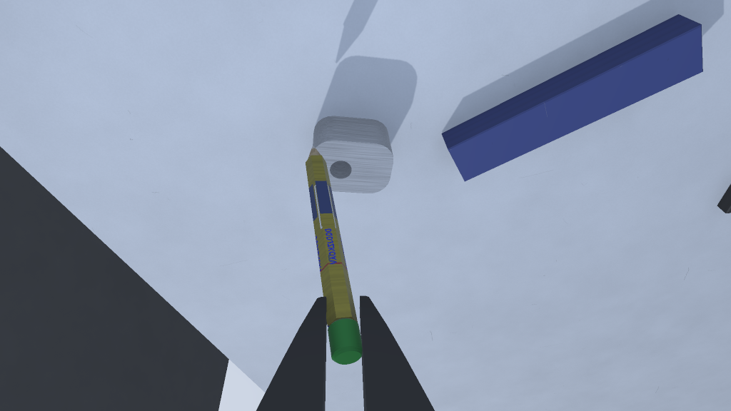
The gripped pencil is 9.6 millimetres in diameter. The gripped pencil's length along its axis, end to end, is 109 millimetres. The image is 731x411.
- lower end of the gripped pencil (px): (313, 146)
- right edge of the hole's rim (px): (351, 170)
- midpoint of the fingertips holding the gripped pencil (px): (343, 302)
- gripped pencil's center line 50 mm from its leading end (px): (325, 218)
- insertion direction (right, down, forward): [-0.06, -0.63, 0.77]
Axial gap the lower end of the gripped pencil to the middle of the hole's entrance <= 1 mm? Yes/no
yes
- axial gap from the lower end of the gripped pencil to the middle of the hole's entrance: 0.2 mm
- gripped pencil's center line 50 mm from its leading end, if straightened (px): (308, 215)
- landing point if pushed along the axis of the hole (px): (313, 146)
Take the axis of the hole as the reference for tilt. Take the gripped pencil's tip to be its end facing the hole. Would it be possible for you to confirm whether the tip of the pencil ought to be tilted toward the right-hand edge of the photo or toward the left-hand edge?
It ought to be tilted toward the right-hand edge.
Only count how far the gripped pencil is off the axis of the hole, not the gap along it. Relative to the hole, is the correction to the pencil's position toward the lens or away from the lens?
Away from the lens
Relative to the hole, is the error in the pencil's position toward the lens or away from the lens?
Toward the lens
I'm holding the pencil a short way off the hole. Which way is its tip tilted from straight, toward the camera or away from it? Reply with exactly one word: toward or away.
toward
